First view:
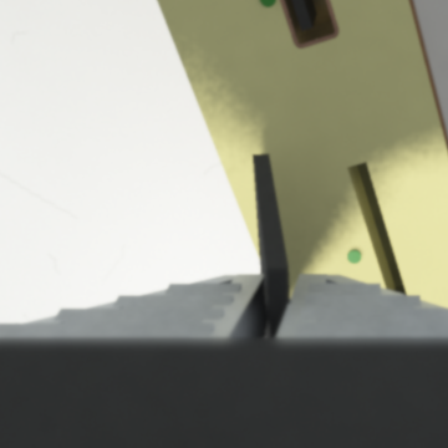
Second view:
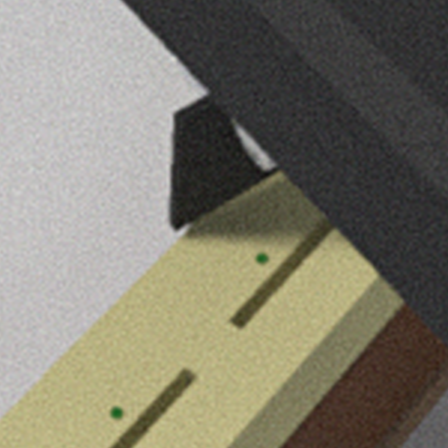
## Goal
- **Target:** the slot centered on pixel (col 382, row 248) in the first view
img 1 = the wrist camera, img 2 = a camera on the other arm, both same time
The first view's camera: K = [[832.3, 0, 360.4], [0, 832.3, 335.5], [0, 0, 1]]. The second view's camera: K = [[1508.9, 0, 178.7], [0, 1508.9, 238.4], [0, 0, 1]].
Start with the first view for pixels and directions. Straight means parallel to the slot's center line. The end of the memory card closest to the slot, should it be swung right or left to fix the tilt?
It should be swung right.
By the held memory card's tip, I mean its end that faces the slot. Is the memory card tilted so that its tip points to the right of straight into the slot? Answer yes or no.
no
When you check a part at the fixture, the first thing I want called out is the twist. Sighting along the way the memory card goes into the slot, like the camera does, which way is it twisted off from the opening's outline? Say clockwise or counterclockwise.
clockwise
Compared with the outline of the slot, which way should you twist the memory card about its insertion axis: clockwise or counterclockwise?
Twist it counterclockwise.
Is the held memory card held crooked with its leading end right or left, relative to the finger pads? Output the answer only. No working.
Left
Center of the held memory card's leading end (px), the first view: [266, 240]
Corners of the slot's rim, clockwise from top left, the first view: [347, 167], [366, 161], [415, 321], [397, 325]
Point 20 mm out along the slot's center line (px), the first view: [386, 316]
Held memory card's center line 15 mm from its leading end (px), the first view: [273, 294]
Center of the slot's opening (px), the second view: [283, 272]
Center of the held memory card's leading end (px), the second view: [235, 191]
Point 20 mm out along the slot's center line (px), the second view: [287, 191]
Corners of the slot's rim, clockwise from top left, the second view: [322, 218], [336, 226], [241, 330], [227, 321]
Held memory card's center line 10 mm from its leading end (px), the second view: [239, 158]
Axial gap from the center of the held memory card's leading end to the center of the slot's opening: 2 mm
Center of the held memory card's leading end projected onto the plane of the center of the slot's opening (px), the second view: [234, 201]
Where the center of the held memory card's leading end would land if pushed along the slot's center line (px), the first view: [267, 233]
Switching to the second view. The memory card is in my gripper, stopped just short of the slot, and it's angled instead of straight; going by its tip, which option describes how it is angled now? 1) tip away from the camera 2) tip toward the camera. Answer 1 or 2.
1
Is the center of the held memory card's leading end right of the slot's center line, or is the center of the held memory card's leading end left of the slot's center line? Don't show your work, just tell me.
Left
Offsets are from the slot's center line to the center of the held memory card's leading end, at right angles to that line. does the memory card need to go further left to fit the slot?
no
